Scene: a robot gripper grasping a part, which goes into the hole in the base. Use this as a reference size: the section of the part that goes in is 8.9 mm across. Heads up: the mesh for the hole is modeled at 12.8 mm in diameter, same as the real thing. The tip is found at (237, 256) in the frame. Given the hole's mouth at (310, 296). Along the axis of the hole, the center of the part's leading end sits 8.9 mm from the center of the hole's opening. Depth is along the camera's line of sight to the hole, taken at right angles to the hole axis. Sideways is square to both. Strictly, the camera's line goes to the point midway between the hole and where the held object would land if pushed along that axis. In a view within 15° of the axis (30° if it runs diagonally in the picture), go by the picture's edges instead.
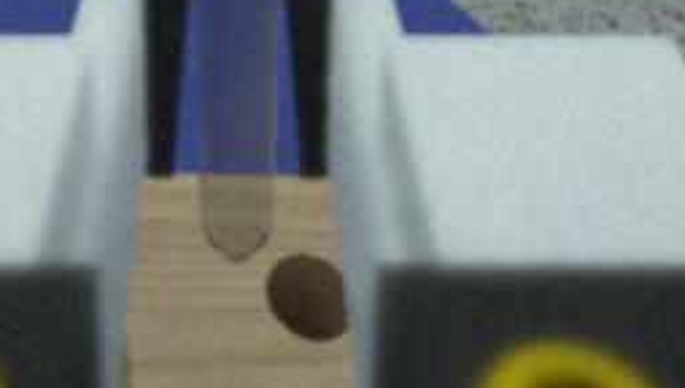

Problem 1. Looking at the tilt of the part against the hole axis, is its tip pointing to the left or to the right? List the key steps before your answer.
Tip at (237, 256)
30 mm back along its center line: (237, 112)
If it were straight, that would be at (306, 107)
The difference has a component of 57.6 px to the left
At about 8.9 px/mm, that's 57.6 / 8.9 = 6.5 mm
Its rear end leans asin(6.5 / 30) = 13° that way, so its tip points to the right
Answer: right

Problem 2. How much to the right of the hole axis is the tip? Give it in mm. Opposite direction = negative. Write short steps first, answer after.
Tip at (237, 256), hole at (310, 296)
Gap along the axis ≈ 8.9 mm
Pushed straight in, it lands at (219, 294)
Its miss has a component of 82.6 px to the left
Scale that way ≈ 7.61 px/mm
Offset = 82.6 / 7.61 = 10.9 mm
Answer: -10.9

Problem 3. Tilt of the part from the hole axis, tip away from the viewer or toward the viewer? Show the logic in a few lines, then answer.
Tip at (237, 256)
30 mm back along its center line: (237, 112)
If it were straight, that would be at (306, 107)
The difference has a component of 31.9 px toward the viewer
At about 6.62 px/mm, that's 31.9 / 6.62 = 4.8 mm
Its rear end leans asin(4.8 / 30) = 9° that way, so its tip points away from the viewer
Answer: away

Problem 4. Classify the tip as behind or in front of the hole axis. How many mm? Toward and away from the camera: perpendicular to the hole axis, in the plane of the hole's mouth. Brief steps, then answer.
Tip at (237, 256), hole at (310, 296)
Gap along the axis ≈ 8.9 mm
Pushed straight in, it lands at (219, 294)
Its miss has a component of 45.5 px toward the viewer
Scale that way ≈ 6.42 px/mm
Offset = 45.5 / 6.42 = 7.1 mm
Answer: in front, 7.1 mm
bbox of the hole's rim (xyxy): [266, 254, 355, 341]
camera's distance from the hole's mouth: 16.9 cm
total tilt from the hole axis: 16°
